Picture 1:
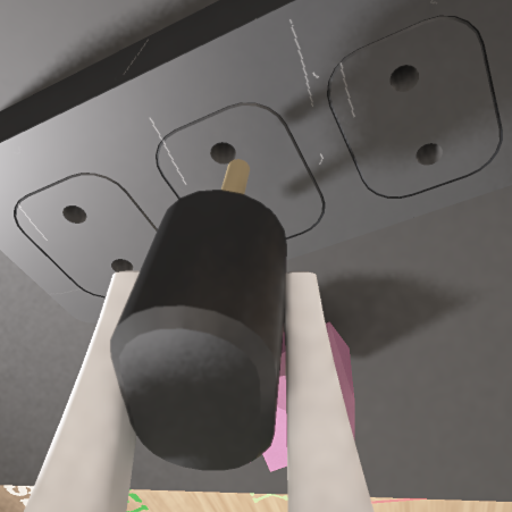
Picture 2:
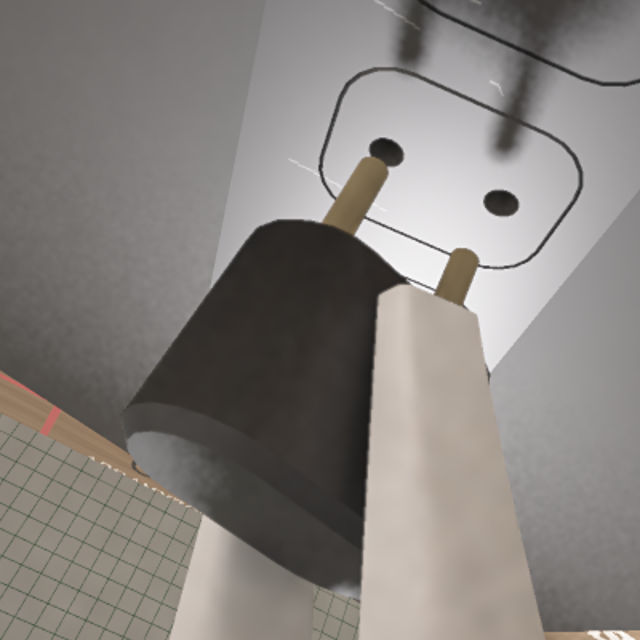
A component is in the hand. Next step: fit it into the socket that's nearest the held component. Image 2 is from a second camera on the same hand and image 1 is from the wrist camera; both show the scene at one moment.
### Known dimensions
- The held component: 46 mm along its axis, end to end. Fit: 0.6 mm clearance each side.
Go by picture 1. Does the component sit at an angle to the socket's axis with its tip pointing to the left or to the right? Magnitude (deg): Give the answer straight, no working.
5° right
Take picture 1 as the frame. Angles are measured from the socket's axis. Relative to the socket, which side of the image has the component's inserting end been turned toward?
Right
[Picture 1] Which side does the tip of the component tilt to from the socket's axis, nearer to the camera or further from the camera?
Further
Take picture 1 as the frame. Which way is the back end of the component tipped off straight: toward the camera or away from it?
The back end is tipped toward the camera.
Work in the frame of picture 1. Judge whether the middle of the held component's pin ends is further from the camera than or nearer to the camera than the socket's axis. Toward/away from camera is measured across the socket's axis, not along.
Nearer
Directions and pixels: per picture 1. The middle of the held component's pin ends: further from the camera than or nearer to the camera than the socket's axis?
Nearer
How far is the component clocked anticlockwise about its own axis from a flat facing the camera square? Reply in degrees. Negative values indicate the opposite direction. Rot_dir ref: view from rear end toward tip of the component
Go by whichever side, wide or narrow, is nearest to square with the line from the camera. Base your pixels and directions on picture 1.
12
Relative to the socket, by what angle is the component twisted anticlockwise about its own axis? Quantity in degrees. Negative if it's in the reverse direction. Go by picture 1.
-25
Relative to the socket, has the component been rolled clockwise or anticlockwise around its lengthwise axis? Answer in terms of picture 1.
Clockwise
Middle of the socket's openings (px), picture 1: (243, 185)
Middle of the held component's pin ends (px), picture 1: (240, 206)
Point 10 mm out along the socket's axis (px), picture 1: (241, 214)
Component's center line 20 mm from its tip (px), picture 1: (225, 272)
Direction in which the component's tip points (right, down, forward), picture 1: [0.09, -0.58, 0.81]
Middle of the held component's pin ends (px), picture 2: (422, 212)
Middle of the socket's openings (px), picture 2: (444, 178)
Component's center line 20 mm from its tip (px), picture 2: (368, 320)
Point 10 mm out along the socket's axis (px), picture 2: (428, 222)
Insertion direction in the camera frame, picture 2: [0.25, -0.67, 0.70]
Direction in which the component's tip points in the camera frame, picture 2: [0.33, -0.68, 0.66]
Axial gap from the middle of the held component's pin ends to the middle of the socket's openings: 9.3 mm
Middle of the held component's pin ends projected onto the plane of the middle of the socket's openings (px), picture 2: (437, 172)
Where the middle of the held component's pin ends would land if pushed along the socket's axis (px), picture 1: (242, 180)
